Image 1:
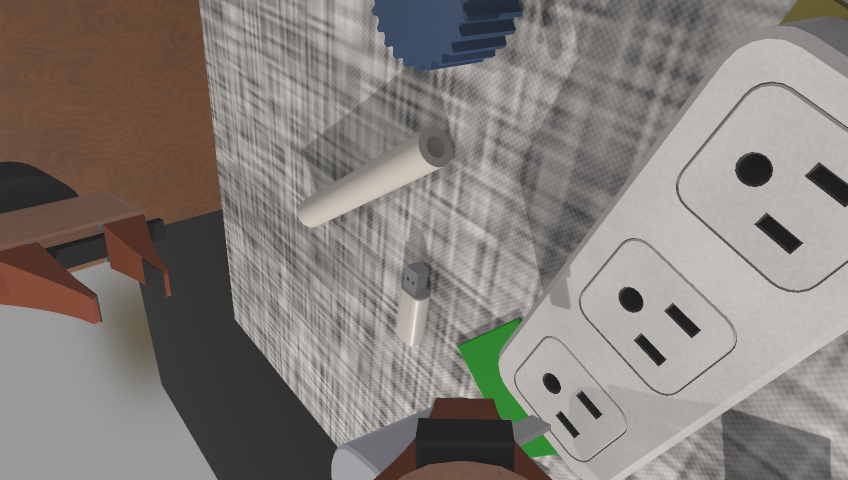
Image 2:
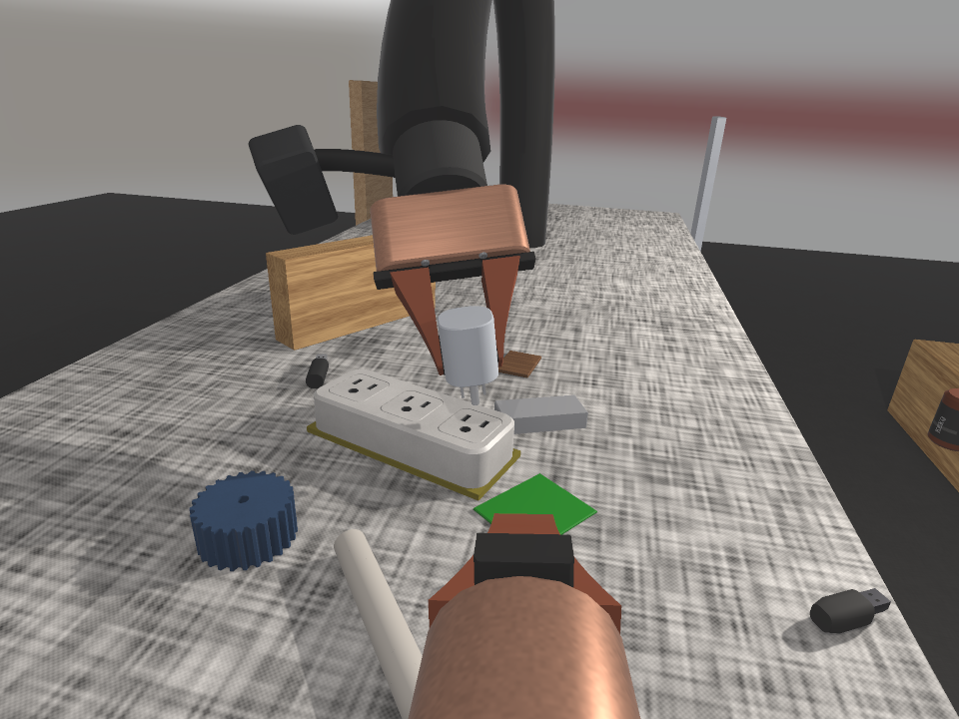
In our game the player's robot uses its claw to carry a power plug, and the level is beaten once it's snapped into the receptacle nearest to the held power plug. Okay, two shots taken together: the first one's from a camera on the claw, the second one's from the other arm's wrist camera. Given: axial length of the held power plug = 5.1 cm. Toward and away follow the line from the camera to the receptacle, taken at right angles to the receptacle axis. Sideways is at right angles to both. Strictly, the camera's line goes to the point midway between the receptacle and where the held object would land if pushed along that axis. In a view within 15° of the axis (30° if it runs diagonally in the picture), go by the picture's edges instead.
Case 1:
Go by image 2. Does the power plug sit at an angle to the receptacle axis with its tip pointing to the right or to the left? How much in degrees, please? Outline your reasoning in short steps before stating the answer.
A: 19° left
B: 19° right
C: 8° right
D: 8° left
Tip at (474, 398)
50 mm back along its center line: (465, 318)
If it were straight, that would be at (477, 317)
The difference has a component of 12.2 px to the left
At about 1.86 px/mm, that's 12.2 / 1.86 = 6.6 mm
Its back end leans asin(6.6 / 50) = 8° that way, so its tip points to the right
Final answer: C

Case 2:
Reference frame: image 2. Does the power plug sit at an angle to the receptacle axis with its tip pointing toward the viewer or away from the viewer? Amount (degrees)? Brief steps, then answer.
If it were straight, the power plug would be seen about 61° from end-on
It's seen about 59° from end-on
Its back end leans 61 - 59 = 2° toward the viewer, so its tip points away from the viewer
Final answer: 2° away

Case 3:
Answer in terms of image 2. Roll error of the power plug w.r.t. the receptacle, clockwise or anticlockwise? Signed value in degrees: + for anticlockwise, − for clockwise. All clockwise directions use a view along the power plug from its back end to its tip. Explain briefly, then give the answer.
Across its tip, its midline runs from (462, 400) to (486, 396)
Matched to the receptacle, that would run from (463, 396) to (485, 400)
So it's rolled about 37° anticlockwise
Final answer: 37

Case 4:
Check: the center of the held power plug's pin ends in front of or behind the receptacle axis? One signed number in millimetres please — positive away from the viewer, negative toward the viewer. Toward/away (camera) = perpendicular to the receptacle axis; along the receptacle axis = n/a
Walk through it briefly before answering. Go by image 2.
Image 2: tip at (474, 398), receptacle at (470, 424)
Image 1: tip at (526, 434), receptacle at (565, 400)
Let g be the gap along the axis, d the offset away from image 2's camera, and s the offset to the right in image 2
s ≈ 1.7 mm
In image 2 it looks 15.0 mm out along the axis: 0.86 g + 0.52 d = 15.0
In image 1 it looks 13.9 mm out along the axis: 0.77 g - 0.37 d + 0.53 s = 13.9
Solving: g = 17.1 mm, d = 0.5 mm
Final answer: 0.5
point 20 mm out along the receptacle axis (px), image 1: (518, 434)
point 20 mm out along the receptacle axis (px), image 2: (471, 394)
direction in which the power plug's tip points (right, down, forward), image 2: [0.09, 0.89, 0.44]
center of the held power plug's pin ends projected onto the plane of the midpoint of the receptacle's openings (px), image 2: (473, 424)
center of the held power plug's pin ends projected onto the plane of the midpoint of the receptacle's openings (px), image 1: (566, 405)
